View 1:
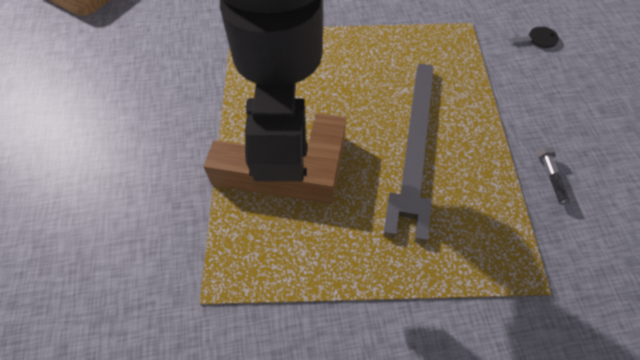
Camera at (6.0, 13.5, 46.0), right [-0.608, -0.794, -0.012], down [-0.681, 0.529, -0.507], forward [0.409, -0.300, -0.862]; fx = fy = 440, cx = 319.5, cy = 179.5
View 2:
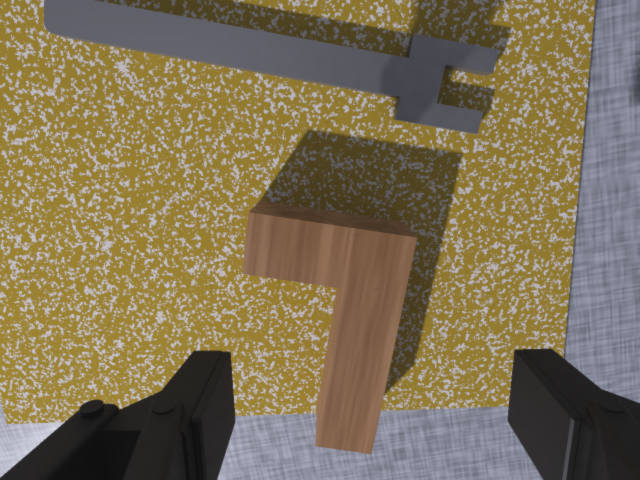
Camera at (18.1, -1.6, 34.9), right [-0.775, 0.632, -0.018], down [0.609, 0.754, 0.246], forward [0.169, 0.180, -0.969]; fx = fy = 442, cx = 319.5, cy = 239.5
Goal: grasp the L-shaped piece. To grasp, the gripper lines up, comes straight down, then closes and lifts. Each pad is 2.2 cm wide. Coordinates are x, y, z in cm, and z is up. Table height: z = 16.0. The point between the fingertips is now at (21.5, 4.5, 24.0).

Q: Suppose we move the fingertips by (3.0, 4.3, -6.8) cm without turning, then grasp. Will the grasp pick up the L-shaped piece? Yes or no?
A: Yes

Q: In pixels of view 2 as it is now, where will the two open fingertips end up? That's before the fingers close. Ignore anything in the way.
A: (278, 404) and (445, 403)

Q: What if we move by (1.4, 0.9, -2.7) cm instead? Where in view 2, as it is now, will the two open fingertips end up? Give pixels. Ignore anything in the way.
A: (237, 380) and (458, 379)

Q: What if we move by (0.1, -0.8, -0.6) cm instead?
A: (215, 356) and (481, 355)

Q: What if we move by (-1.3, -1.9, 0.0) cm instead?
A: (220, 309) and (510, 307)

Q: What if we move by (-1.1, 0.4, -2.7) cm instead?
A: (282, 331) and (512, 329)

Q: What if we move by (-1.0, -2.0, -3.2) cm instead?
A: (236, 273) and (463, 271)

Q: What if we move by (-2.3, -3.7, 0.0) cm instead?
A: (203, 234) and (505, 231)
